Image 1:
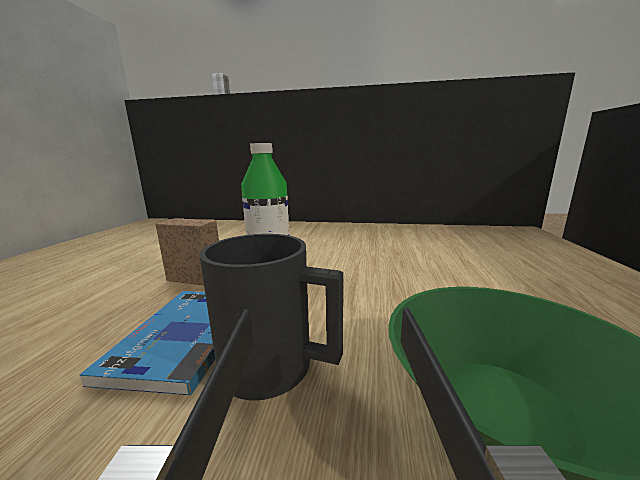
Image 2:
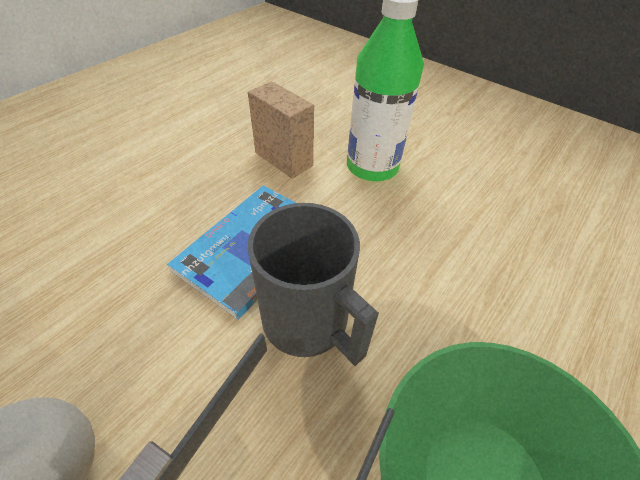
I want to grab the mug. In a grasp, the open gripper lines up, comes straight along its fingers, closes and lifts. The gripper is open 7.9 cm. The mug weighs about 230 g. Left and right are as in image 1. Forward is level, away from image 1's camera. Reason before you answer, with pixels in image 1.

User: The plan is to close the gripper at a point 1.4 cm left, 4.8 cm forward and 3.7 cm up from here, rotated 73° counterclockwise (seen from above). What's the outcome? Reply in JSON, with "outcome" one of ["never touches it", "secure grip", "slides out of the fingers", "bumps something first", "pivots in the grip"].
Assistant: Open fingertips: (276, 255) and (320, 222)
Their height above the table: 11.4 cm
Way in: clear.
Between the pads: nothing. They close 1.4 cm to the side of it.
Answer: {"outcome": "never touches it"}
